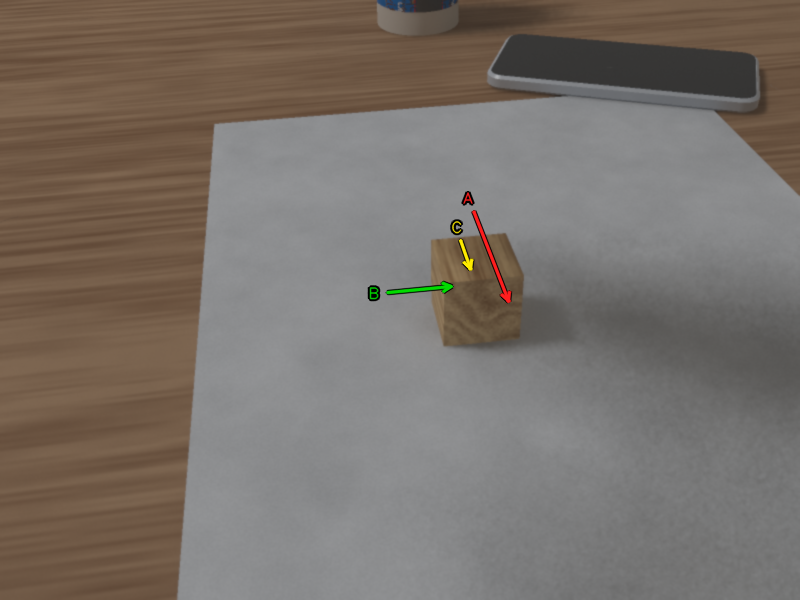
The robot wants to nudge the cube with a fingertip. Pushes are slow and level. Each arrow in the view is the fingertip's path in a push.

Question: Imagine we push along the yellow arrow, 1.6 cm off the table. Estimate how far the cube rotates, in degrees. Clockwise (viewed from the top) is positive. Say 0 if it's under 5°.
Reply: 0
